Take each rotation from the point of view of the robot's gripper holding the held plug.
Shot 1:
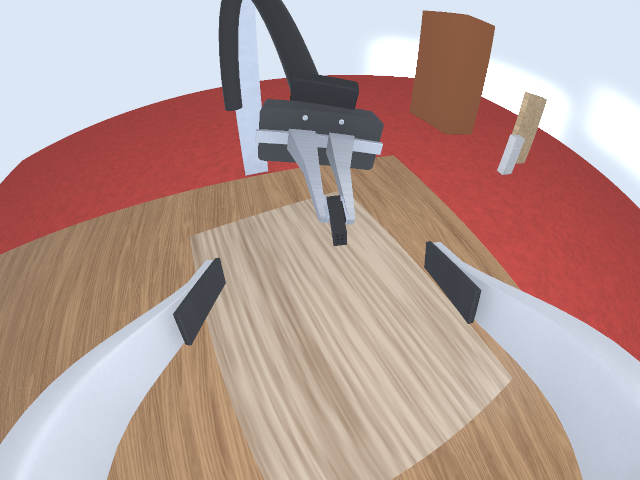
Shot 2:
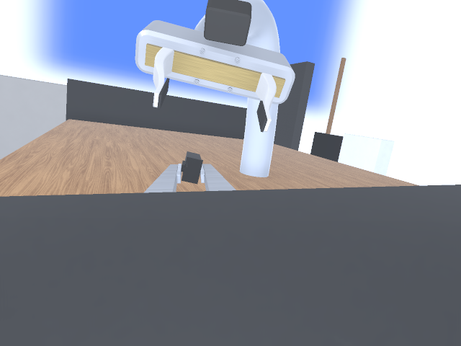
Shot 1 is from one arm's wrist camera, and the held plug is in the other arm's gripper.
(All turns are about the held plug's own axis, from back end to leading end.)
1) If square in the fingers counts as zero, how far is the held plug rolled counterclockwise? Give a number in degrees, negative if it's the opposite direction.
-14
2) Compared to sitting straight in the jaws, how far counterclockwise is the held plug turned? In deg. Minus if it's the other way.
-14
